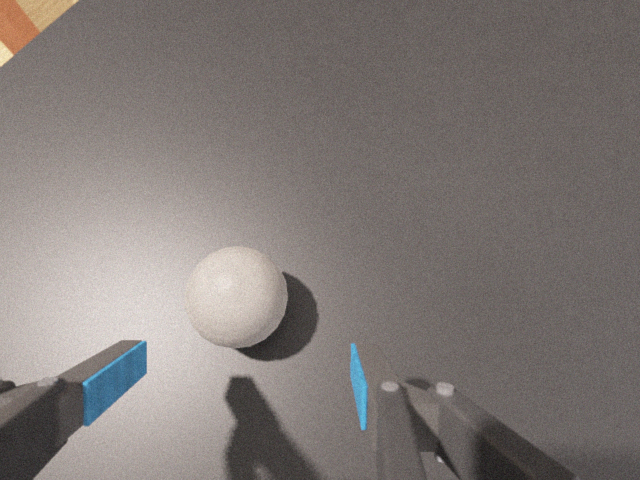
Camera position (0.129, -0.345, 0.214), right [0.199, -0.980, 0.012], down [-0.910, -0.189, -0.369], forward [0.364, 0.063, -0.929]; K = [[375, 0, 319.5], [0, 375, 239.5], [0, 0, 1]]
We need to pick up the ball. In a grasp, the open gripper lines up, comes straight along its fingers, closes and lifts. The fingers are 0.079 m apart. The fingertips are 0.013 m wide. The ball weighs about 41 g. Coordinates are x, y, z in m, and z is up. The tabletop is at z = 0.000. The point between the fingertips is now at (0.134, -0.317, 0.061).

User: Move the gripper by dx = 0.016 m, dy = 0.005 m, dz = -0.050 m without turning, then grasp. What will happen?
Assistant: A finger catches its edge, and pushes it aside.

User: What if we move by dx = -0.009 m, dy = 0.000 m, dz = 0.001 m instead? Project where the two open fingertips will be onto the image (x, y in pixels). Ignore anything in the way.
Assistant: (137, 381) and (346, 384)

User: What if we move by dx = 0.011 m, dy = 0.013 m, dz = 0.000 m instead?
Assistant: (125, 322) and (322, 325)

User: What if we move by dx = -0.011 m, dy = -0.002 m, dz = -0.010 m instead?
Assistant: (152, 386) and (348, 389)

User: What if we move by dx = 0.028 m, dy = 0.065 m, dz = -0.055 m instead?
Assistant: (96, 290) and (237, 292)
